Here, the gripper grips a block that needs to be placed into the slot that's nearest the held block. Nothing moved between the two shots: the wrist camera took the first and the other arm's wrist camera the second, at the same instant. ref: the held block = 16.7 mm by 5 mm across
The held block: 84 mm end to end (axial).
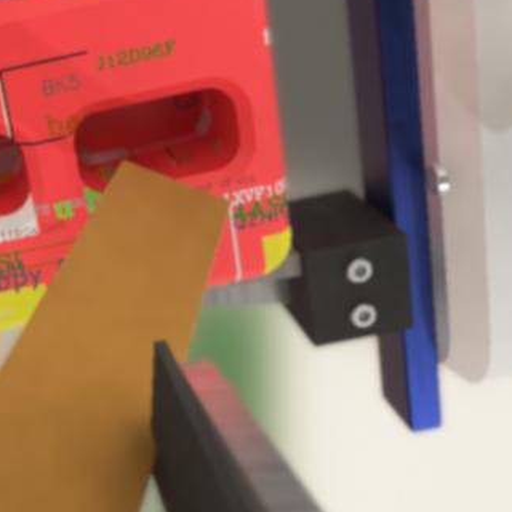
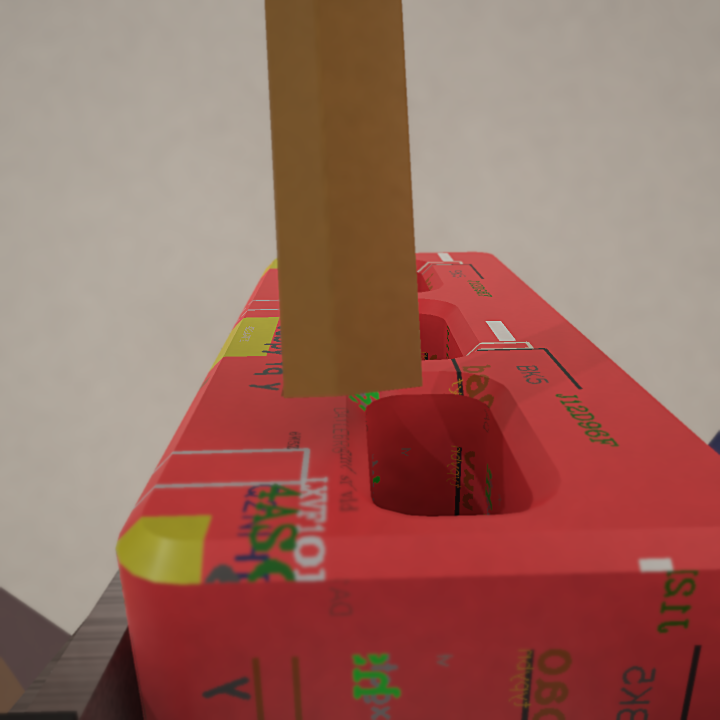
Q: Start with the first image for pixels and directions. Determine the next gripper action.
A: Tilt the block's rear end 20 degrees right and 6 degrees up in the image, pivoting on its tip. Twist it 29 degrees counterclockwise, as seen from its rear end. Move the block 7 mm up in the image. Then guide it straight in.

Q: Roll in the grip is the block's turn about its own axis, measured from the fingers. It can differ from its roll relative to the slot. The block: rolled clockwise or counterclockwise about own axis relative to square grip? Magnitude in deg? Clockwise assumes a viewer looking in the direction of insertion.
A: clockwise, 17 degrees
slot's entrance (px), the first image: (159, 144)
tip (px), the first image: (170, 195)
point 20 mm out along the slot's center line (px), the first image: (189, 180)
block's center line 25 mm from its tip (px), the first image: (139, 267)
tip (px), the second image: (360, 391)
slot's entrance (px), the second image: (438, 427)
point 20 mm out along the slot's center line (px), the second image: (444, 196)
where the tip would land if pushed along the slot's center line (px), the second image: (361, 428)
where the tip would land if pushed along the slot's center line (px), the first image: (165, 188)

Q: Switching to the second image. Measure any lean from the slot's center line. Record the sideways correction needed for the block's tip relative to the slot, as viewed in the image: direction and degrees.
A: Left, 3°

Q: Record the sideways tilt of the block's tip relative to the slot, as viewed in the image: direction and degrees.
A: Right, 3°
